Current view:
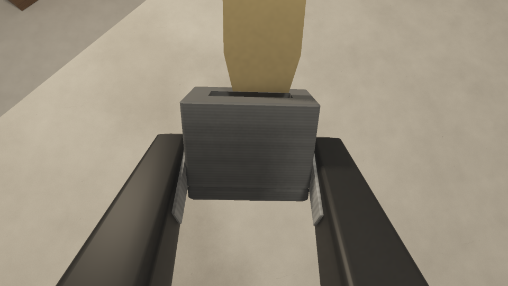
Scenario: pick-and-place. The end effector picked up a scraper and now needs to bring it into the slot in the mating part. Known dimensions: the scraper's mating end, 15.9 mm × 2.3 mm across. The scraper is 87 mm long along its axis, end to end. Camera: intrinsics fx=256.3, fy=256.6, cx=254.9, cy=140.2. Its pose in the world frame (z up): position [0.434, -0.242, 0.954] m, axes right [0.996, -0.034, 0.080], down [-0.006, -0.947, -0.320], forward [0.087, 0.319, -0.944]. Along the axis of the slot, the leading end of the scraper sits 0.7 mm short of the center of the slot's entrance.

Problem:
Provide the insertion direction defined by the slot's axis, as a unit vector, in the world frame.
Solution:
[0.00, -0.74, -0.67]

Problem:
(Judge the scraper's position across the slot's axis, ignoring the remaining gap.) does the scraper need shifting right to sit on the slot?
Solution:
no

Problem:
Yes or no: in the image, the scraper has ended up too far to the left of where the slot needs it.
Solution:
No

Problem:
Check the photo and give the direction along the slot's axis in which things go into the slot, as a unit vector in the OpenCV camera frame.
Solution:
[-0.03, 0.92, 0.40]

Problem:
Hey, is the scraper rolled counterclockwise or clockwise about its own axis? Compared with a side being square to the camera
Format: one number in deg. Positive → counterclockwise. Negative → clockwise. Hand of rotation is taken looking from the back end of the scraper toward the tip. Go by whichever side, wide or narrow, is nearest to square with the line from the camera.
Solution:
2

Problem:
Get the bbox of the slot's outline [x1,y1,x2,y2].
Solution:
[208, 91, 293, 98]

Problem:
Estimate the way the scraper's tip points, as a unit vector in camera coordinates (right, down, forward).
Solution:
[-0.03, 0.92, 0.40]

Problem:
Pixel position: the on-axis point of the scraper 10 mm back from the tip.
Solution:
[262, 43]

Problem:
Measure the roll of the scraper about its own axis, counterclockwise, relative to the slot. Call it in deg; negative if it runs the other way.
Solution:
0

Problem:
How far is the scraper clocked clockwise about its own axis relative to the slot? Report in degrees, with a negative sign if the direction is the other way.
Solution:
0

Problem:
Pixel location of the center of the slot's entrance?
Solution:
[250, 94]

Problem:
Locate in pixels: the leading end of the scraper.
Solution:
[260, 91]

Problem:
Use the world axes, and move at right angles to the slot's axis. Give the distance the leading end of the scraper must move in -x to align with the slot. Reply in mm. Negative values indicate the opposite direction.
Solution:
2.2

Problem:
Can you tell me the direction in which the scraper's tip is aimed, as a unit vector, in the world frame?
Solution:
[0.00, -0.74, -0.67]

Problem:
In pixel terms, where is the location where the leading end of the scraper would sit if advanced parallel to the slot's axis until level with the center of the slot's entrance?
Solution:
[260, 94]

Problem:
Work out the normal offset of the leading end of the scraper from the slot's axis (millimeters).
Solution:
2.2 mm
